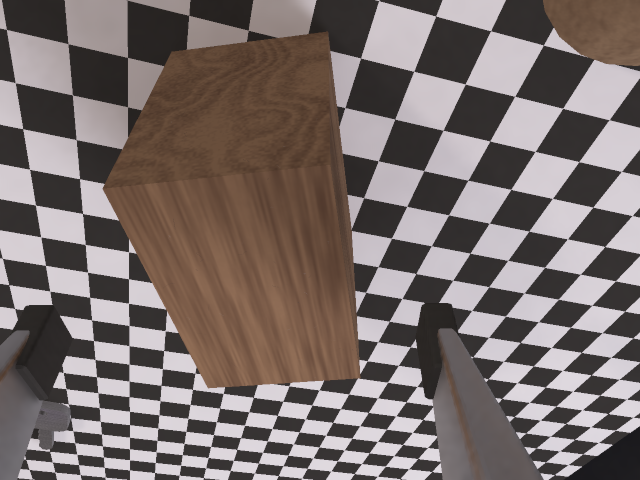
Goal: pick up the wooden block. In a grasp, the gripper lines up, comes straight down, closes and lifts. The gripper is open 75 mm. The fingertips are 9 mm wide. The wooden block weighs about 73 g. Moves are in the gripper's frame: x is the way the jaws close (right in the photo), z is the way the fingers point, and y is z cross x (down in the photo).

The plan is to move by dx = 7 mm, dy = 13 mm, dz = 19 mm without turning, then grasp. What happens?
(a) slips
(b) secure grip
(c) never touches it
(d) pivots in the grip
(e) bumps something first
b

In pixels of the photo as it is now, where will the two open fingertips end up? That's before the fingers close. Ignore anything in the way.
(137, 294) and (430, 293)

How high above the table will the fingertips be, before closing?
33 mm

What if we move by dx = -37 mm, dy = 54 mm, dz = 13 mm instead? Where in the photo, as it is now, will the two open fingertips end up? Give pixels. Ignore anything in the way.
(25, 397) and (270, 396)

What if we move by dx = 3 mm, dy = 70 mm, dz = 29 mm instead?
(176, 379) and (392, 378)

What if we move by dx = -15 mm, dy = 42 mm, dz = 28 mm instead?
(98, 333) and (341, 332)
